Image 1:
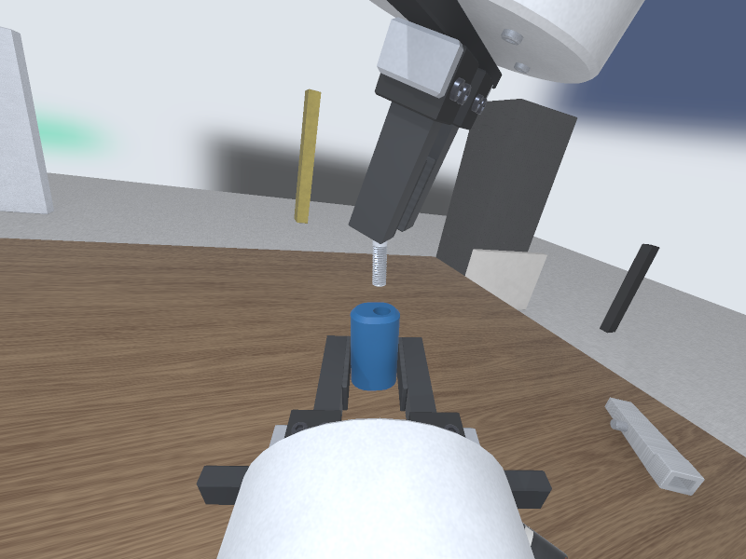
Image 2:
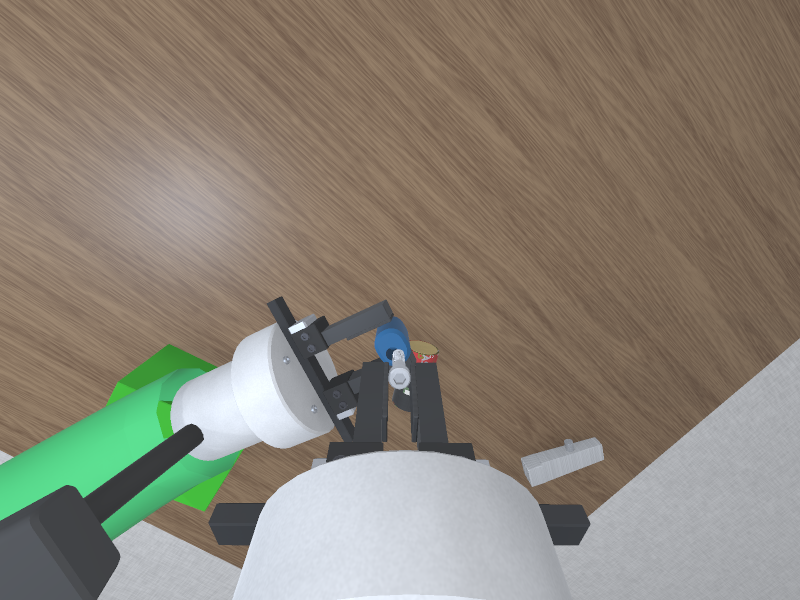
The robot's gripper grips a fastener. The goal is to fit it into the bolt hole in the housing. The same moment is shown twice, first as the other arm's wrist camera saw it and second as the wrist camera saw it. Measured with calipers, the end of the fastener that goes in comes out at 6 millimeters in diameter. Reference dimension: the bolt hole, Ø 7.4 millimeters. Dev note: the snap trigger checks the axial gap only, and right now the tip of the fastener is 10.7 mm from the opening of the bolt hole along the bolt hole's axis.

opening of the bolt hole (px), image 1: [381, 310]
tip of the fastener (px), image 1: [379, 284]
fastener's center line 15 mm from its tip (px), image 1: [379, 249]
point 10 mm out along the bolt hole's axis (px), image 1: [382, 289]
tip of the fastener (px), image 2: [398, 354]
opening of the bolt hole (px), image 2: [392, 353]
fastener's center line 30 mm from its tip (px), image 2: [399, 375]
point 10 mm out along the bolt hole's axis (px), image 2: [392, 359]
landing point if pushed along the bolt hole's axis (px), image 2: [398, 348]
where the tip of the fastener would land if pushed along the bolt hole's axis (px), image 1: [378, 306]

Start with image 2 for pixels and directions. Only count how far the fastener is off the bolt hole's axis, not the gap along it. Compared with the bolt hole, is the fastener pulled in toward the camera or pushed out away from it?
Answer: Pulled in

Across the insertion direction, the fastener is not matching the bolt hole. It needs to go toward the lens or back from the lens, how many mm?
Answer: Back from the lens, 2.8 mm.

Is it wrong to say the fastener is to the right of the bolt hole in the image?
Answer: No
